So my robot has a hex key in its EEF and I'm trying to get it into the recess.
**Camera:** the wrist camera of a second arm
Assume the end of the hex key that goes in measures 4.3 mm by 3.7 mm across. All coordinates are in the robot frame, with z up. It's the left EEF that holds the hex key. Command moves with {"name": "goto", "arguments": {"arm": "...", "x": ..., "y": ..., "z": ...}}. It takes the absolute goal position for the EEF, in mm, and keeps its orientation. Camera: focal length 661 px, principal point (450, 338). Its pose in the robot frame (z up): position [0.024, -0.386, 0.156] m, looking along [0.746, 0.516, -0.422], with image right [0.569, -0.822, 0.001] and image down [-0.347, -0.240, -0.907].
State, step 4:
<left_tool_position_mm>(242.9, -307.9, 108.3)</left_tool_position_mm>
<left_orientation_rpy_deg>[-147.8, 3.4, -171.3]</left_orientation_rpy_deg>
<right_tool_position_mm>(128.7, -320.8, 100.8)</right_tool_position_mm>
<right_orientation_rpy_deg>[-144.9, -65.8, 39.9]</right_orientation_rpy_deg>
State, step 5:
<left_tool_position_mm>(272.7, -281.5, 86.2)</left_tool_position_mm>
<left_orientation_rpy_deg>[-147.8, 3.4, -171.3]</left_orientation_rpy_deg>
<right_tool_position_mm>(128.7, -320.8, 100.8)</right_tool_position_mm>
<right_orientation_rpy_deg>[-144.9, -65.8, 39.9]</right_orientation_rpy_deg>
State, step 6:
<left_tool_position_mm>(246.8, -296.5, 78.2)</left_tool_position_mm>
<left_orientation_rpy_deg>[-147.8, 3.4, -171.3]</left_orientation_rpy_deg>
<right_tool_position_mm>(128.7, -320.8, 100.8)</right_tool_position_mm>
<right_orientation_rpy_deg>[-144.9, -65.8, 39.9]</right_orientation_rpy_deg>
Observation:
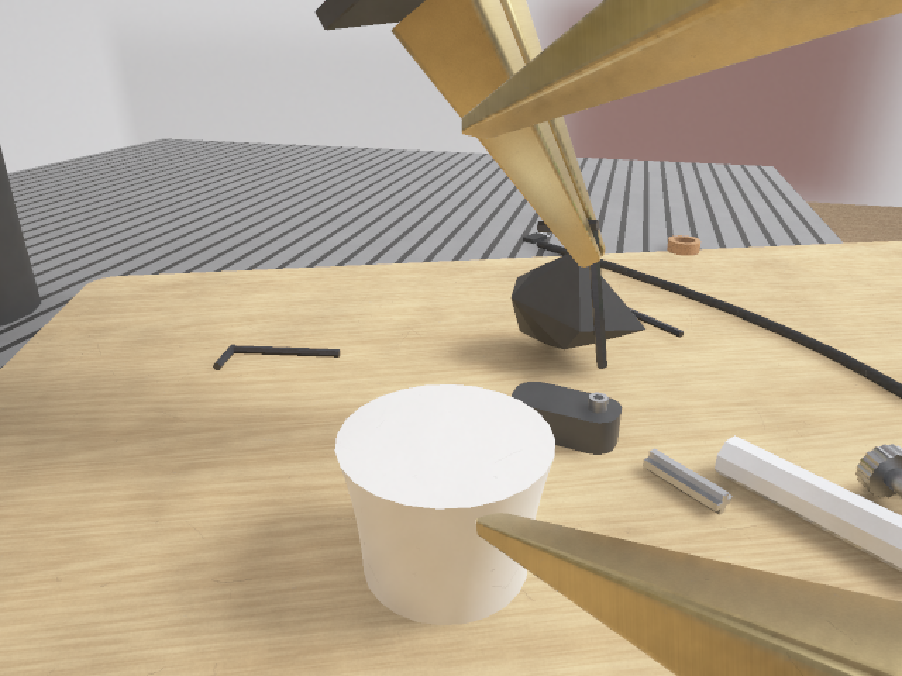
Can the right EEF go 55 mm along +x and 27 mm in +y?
{"name": "goto", "arguments": {"arm": "right", "x": 183.7, "y": -293.8, "z": 100.8}}
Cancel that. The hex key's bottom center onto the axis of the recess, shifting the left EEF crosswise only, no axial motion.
{"name": "goto", "arguments": {"arm": "left", "x": 246.7, "y": -296.5, "z": 78.2}}
